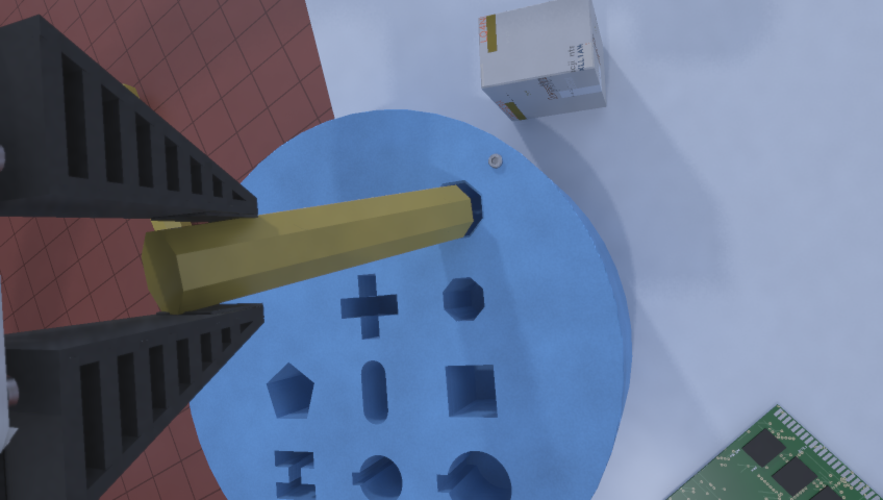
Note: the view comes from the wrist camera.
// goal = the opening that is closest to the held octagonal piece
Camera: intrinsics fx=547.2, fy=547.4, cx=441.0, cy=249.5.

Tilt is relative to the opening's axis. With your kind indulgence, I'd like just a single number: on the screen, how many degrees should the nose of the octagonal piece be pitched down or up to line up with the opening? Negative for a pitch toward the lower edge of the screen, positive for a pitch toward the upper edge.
-19°
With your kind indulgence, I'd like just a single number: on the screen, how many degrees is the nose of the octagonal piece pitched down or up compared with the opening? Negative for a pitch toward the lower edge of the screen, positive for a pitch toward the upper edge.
+19°
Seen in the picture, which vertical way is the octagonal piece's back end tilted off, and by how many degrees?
Down, 19°
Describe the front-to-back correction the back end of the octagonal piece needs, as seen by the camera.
Leaning toward the camera
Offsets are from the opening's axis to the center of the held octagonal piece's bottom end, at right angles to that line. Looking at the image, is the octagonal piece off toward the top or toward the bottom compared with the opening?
It's off toward the bottom of the image.
